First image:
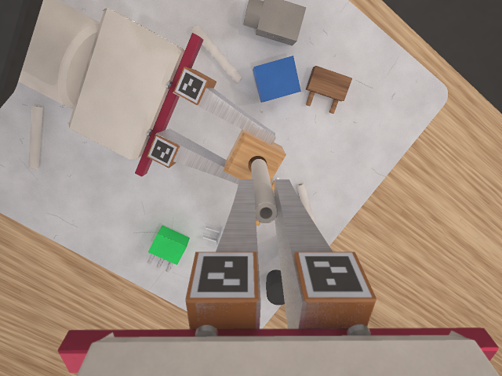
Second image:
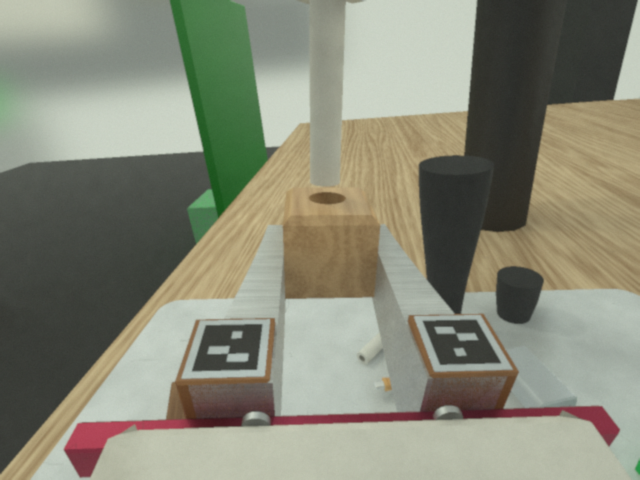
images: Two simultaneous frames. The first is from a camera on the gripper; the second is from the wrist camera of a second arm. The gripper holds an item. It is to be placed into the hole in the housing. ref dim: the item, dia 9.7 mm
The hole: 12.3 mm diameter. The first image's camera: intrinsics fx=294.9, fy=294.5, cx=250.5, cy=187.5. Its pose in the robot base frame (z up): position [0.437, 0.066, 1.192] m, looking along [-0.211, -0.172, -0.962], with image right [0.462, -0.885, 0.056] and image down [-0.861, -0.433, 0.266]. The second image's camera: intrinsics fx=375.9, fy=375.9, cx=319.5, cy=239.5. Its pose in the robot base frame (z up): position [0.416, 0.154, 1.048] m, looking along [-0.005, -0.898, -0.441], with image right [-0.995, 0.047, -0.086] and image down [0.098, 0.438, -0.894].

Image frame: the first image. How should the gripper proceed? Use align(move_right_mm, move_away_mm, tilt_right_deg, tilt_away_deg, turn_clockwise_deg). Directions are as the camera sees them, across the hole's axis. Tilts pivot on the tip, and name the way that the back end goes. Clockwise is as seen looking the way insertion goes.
align(-0.7, 0.5, 0, 0, 0)

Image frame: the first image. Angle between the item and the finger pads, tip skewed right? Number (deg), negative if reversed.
0
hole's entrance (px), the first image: (257, 165)
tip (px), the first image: (258, 166)
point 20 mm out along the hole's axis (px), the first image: (258, 174)
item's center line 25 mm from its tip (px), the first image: (260, 179)
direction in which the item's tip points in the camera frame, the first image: [-0.02, -0.35, 0.94]
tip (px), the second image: (324, 181)
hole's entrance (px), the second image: (327, 197)
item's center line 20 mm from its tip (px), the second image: (325, 117)
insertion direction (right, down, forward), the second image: [-0.01, 0.90, 0.43]
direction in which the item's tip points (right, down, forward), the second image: [-0.01, 0.90, 0.43]
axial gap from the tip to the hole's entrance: 5 mm
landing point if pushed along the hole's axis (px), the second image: (324, 197)
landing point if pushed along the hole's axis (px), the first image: (258, 164)
